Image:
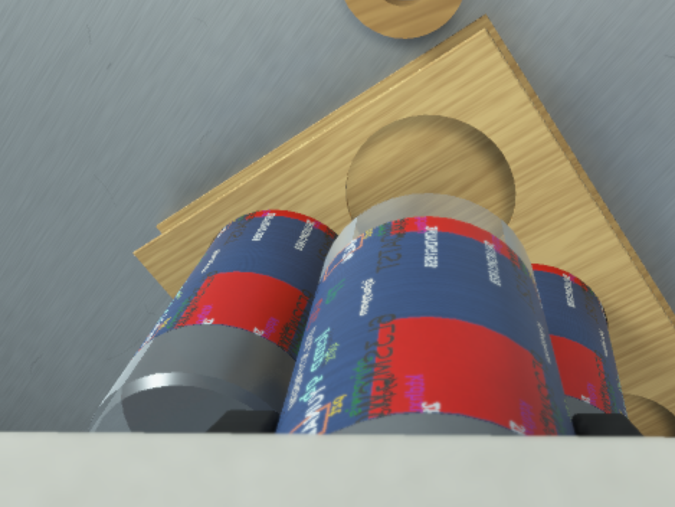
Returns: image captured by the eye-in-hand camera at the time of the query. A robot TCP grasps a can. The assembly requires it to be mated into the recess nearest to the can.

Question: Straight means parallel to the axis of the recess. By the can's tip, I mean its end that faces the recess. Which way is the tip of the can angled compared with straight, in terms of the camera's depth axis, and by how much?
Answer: Away from the camera, 3°
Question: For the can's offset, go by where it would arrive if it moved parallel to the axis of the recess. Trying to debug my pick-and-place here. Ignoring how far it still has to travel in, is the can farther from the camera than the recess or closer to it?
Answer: Closer
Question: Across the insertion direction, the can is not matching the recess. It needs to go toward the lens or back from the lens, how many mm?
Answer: Back from the lens, 1.6 mm.
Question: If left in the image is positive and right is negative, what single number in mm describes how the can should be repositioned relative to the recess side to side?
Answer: +3.5 mm
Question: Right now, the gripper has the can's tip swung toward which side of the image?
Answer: Left
